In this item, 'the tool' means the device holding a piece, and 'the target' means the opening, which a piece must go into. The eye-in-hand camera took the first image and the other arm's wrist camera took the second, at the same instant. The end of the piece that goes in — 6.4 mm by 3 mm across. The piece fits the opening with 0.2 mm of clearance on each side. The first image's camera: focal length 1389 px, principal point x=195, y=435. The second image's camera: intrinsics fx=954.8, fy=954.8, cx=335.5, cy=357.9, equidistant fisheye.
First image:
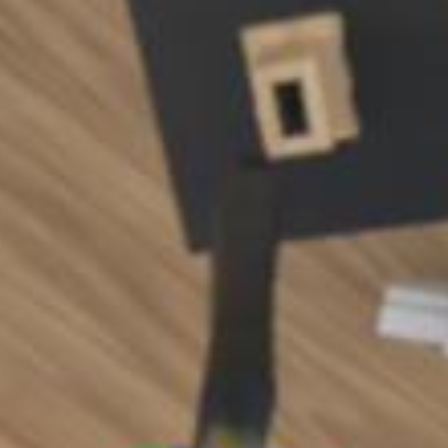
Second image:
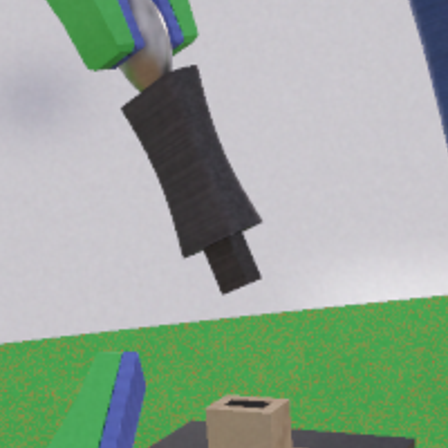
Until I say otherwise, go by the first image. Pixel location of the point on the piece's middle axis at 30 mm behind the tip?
x=234, y=402
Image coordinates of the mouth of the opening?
x=291, y=109
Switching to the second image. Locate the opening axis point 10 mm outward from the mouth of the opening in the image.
x=243, y=339
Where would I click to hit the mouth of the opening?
x=247, y=403
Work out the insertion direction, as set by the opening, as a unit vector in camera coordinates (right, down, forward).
[0.04, 0.97, 0.24]
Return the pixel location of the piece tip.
x=242, y=287
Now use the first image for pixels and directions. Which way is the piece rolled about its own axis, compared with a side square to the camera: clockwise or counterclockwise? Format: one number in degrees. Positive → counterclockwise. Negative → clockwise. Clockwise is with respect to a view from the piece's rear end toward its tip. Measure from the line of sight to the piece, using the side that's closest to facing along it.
-4
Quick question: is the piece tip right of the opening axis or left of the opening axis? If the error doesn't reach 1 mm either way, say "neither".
Left
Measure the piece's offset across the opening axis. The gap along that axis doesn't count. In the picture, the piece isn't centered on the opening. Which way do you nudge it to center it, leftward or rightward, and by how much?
Rightward, 1.4 mm
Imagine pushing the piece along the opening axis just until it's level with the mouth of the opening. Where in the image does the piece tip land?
x=274, y=118
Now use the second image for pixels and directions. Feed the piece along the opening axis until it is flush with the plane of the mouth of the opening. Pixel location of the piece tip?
x=249, y=399
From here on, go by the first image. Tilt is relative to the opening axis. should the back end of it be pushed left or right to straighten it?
left
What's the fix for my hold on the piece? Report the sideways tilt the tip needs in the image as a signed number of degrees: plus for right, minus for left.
12°
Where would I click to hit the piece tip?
x=252, y=175
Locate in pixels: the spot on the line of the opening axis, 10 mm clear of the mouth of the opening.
x=279, y=140
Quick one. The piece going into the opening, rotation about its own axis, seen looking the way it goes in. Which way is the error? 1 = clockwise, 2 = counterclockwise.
1
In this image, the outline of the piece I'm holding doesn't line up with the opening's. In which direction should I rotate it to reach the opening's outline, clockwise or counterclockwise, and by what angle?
Counterclockwise, 21°.
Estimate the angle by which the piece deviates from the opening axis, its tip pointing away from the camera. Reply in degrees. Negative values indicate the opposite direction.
-19
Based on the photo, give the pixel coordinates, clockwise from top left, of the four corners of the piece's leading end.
x=241, y=151, x=270, y=154, x=262, y=199, x=234, y=196
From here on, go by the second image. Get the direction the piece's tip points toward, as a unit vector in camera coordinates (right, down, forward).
[0.39, 0.91, 0.11]
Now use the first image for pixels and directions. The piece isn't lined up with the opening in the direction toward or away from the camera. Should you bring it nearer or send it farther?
Nearer
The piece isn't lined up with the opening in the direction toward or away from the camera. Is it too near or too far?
Too far
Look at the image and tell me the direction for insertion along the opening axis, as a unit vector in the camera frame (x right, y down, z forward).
[0.18, -0.54, 0.82]
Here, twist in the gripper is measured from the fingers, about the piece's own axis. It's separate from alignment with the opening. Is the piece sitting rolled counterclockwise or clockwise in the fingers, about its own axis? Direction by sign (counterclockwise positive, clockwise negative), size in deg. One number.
-4
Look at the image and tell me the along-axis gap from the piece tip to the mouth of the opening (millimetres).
17.5 mm
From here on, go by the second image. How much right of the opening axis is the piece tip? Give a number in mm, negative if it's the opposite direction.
0.2
